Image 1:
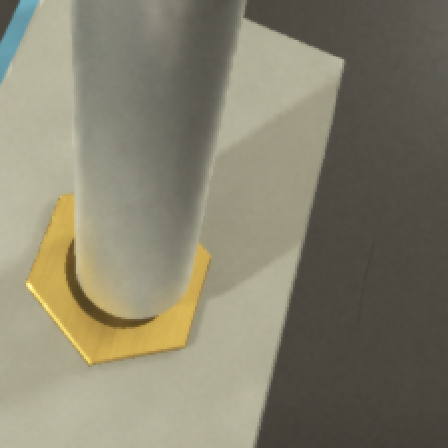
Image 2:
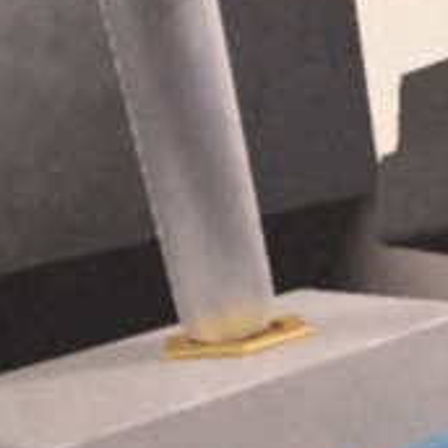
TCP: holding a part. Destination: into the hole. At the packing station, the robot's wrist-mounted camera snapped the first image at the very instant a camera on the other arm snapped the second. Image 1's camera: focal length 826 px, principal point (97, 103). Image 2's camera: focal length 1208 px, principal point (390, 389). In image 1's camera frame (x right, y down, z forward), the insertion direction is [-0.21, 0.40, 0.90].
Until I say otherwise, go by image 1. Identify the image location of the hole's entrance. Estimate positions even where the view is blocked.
(122, 269)
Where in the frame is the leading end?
(133, 265)
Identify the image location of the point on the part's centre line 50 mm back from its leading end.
(149, 91)
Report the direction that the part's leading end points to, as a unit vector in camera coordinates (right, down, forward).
[-0.01, 0.65, 0.76]
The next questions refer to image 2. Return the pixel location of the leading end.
(228, 315)
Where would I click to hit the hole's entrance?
(236, 332)
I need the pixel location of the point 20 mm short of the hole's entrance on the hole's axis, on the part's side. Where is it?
(221, 246)
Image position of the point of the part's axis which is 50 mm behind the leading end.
(183, 111)
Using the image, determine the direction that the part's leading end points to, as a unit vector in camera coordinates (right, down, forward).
[0.11, 0.81, 0.58]
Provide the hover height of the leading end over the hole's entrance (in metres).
0.0040 m
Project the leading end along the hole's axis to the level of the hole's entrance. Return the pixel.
(231, 332)
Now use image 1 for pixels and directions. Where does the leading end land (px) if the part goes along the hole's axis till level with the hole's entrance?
(128, 269)
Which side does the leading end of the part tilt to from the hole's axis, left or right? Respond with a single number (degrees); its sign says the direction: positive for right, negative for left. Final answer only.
10.7
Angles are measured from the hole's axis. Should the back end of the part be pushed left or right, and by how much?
Right, 10.7°
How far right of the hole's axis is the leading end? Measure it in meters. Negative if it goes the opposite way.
0.0013
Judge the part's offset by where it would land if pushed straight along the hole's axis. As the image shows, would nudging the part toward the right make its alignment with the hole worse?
Yes
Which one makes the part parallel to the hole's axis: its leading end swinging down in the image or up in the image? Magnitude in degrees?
up, 17.0°
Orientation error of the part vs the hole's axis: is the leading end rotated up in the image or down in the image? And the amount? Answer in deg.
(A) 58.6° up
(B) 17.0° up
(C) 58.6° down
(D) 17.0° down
D
